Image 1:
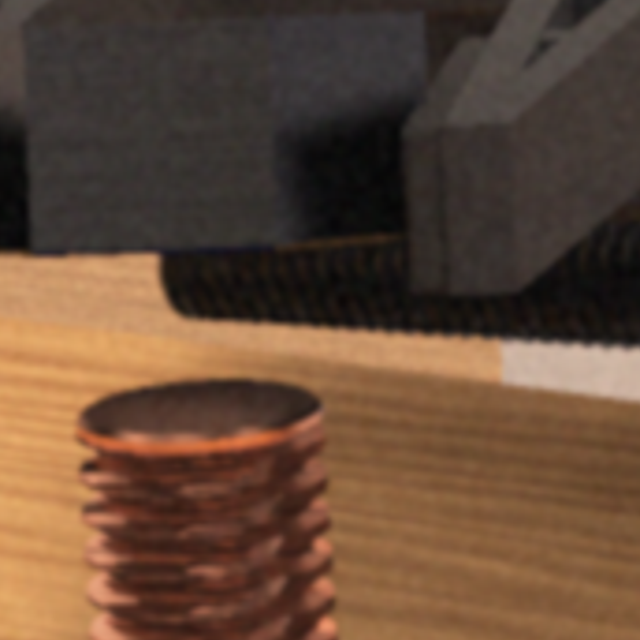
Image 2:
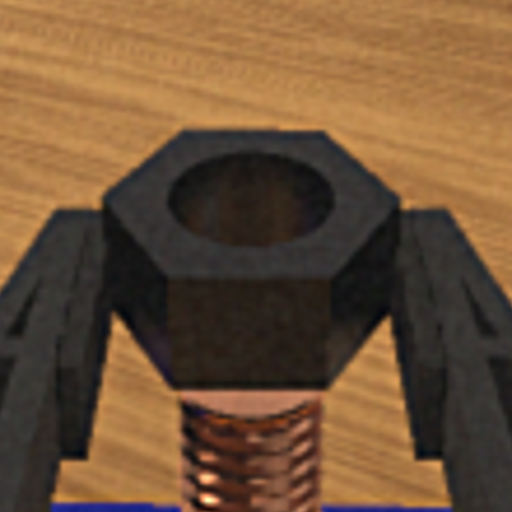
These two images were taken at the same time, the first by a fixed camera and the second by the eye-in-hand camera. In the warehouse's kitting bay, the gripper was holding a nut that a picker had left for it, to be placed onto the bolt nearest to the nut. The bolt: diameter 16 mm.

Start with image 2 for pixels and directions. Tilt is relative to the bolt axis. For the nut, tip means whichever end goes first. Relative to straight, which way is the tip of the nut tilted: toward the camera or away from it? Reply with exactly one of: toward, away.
away

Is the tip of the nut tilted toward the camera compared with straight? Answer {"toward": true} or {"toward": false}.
{"toward": false}

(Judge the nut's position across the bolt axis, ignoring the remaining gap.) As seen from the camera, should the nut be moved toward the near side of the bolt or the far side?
far

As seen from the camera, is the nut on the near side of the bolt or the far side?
near

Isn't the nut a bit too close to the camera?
Yes
